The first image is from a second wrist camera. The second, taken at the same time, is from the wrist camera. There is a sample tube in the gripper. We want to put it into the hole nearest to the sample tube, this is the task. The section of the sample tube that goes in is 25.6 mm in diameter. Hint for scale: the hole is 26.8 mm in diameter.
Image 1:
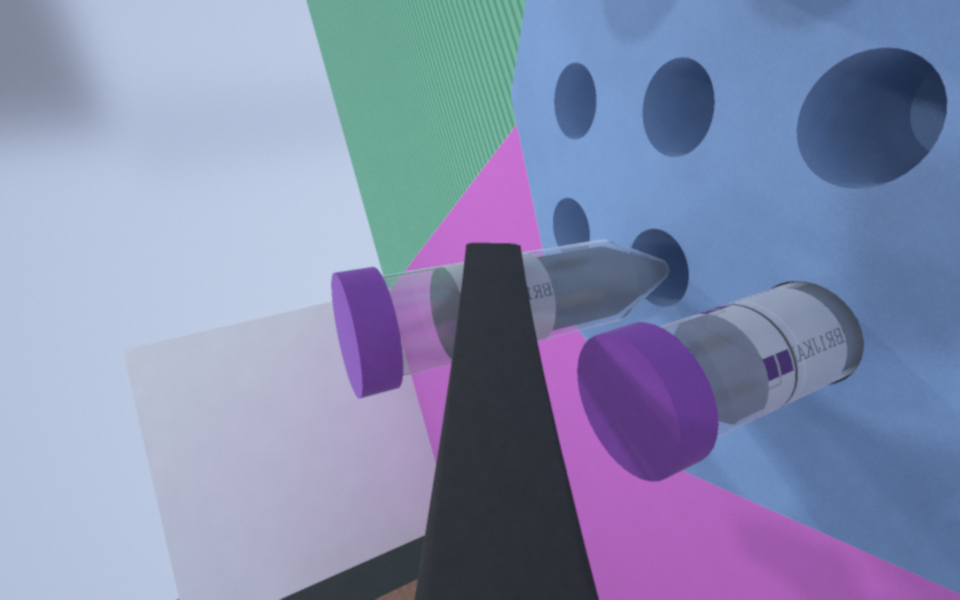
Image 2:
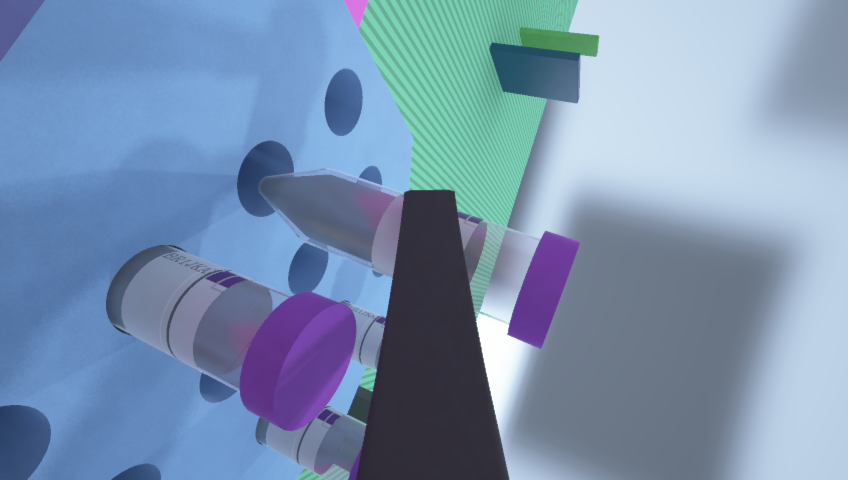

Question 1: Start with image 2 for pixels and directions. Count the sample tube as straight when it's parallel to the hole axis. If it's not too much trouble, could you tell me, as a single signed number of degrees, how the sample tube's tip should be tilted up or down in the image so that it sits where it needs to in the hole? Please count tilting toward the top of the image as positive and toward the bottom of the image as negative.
-3°
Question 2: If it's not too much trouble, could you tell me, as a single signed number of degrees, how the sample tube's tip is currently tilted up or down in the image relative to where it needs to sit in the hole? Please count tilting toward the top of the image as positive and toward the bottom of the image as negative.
+3°
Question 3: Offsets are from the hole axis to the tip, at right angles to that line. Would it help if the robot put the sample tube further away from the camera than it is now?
Yes
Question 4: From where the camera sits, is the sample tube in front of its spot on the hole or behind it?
in front
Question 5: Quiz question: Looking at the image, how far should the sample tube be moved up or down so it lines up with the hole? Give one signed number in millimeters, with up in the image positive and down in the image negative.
+2.3 mm
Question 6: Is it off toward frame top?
No
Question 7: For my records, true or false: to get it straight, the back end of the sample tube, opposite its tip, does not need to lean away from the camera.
True
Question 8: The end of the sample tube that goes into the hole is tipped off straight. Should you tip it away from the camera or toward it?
away
